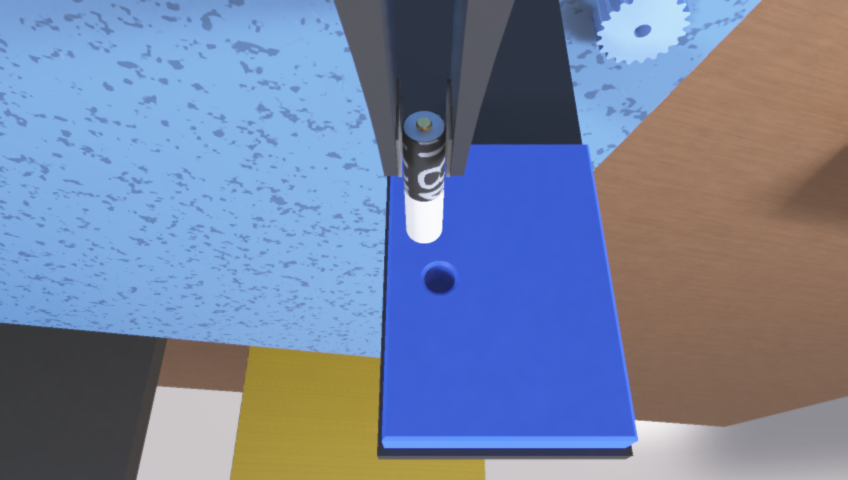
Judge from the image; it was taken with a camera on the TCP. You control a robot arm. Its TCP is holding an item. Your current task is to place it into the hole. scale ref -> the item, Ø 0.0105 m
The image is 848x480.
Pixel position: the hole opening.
(439, 277)
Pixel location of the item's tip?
(424, 228)
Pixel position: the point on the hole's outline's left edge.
(424, 277)
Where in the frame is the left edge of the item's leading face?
(407, 228)
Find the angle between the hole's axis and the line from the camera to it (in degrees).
25°
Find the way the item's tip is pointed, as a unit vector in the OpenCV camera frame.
[0.00, 0.52, 0.85]
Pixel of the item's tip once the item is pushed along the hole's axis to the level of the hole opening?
(424, 280)
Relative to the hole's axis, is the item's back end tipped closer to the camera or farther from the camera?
farther
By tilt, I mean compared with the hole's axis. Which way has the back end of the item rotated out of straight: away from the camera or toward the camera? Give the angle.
Away from the camera, 3°
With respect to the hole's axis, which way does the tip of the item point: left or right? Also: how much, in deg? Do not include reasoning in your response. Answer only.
0°
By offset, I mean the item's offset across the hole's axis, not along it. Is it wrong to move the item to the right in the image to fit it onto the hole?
No
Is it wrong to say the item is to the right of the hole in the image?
Yes
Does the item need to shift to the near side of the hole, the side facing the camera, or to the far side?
far
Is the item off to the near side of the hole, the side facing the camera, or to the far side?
near
